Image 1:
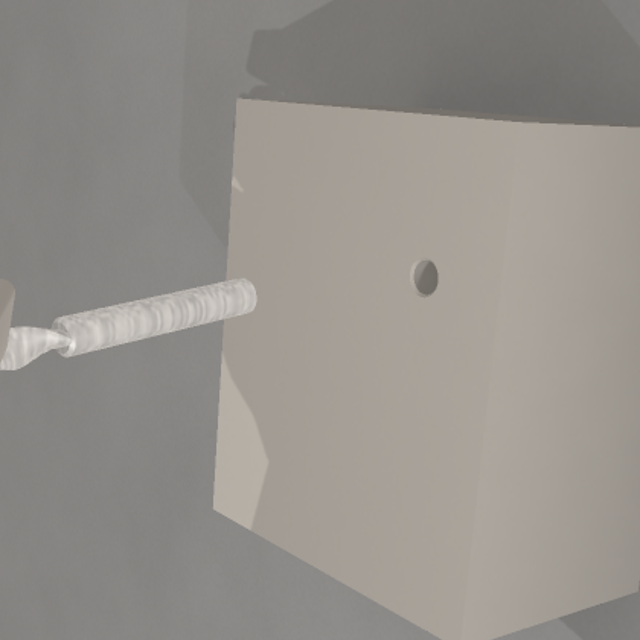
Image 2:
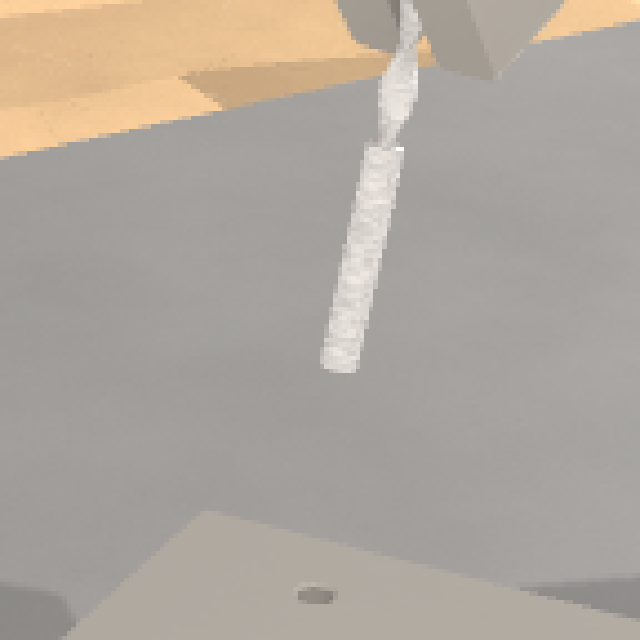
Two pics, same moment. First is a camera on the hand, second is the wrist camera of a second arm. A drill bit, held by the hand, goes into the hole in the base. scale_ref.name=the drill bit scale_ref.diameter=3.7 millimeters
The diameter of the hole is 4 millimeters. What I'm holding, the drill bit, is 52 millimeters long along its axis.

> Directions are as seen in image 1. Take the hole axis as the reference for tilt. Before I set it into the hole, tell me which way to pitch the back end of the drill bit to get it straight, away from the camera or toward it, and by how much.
Away from the camera by 7°
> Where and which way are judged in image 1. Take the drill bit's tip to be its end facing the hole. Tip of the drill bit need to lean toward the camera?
Yes
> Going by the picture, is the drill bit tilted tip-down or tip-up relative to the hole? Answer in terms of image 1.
tip-up
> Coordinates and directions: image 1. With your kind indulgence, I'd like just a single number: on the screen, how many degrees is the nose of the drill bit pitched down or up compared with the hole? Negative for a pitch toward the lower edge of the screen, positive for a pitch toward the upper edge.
+7°
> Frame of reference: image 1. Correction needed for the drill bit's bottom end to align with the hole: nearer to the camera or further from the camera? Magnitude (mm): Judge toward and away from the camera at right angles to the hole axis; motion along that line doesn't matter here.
0 mm
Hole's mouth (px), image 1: (423, 277)
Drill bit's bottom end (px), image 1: (246, 295)
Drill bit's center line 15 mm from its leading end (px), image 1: (132, 321)
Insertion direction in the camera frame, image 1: [0.81, -0.09, 0.58]
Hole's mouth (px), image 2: (315, 593)
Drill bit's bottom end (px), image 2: (337, 369)
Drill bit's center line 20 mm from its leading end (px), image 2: (379, 175)
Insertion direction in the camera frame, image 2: [-0.01, 0.88, 0.48]
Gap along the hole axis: 25 mm
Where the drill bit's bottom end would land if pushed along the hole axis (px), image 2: (321, 593)
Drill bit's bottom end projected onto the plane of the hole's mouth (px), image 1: (425, 282)
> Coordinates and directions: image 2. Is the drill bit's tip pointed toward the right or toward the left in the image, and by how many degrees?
Toward the left, 8°
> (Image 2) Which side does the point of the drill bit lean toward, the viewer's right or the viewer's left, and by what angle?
The viewer's left, 8°
